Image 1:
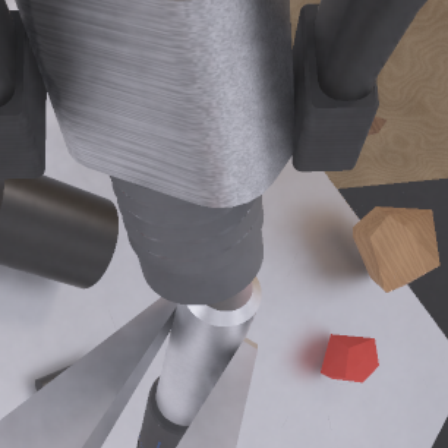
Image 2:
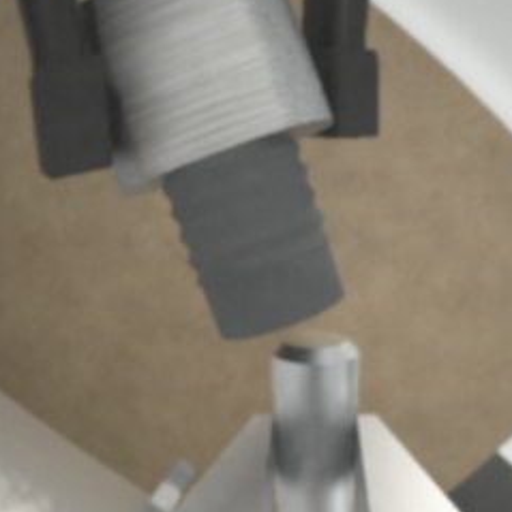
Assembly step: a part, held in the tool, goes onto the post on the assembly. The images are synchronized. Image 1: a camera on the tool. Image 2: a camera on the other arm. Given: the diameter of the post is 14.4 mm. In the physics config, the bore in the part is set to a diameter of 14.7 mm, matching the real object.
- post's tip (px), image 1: (223,285)
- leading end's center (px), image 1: (202,257)
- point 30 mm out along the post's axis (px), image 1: (257,183)
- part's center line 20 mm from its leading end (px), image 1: (184,172)
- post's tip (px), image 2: (315,339)
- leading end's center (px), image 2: (282,314)
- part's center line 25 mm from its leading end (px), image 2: (230,167)
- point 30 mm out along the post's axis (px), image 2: (315,152)
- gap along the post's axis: 4.2 mm
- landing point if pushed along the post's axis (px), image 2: (282,338)
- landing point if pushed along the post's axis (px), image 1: (198,269)
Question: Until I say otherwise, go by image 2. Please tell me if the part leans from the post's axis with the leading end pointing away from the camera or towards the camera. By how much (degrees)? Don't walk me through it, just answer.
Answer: 0.8 degrees towards
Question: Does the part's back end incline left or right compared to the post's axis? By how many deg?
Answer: 18.0 degrees left
